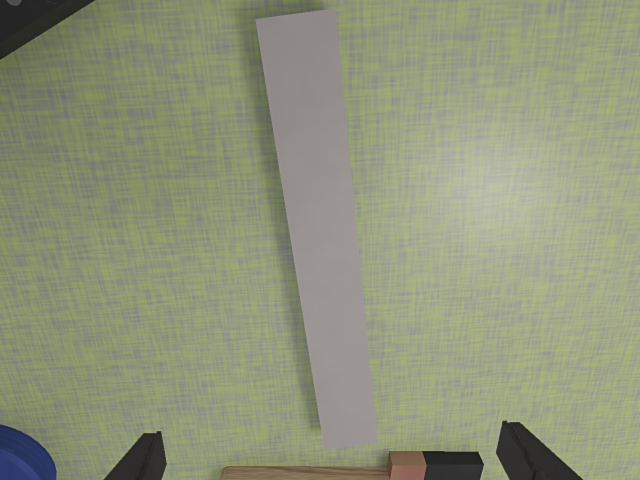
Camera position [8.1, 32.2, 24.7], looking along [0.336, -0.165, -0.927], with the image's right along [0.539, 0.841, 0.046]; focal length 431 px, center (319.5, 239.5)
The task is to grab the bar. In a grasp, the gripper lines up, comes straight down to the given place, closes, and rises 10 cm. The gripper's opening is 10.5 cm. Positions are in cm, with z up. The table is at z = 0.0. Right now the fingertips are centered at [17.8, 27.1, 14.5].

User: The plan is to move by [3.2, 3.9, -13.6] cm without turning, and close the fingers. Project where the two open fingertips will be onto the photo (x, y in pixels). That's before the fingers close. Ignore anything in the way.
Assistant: [314, 268] and [482, 266]

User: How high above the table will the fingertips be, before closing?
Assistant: 0.9 cm

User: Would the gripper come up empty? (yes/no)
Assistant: yes

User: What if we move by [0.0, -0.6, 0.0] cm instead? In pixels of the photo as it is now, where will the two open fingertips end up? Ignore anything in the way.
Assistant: [150, 455] and [482, 444]

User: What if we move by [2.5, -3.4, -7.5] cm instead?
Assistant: [187, 385] and [395, 380]

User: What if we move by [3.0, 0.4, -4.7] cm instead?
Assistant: [248, 396] and [487, 390]

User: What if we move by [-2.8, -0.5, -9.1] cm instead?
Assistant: [171, 262] and [387, 259]
